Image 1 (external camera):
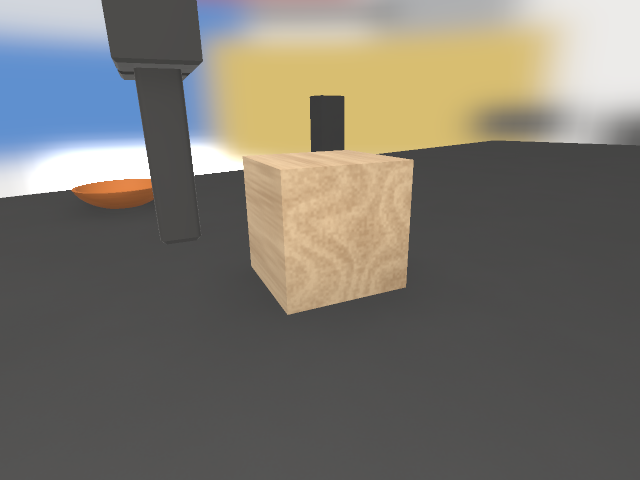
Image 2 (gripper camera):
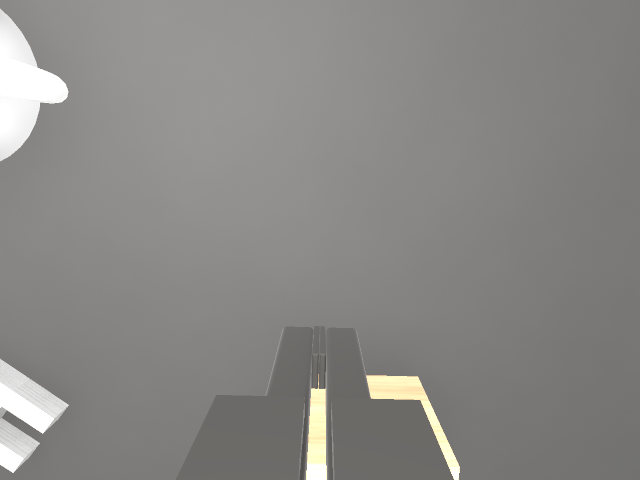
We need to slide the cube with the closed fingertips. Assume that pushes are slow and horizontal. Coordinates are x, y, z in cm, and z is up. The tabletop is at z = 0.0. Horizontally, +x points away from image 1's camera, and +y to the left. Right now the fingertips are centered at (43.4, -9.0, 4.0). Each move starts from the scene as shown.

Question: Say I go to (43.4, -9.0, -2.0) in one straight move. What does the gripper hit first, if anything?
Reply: The table

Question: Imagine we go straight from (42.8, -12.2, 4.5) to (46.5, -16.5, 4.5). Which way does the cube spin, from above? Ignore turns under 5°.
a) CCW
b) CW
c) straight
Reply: a

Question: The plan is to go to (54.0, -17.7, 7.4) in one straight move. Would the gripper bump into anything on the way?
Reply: Yes.
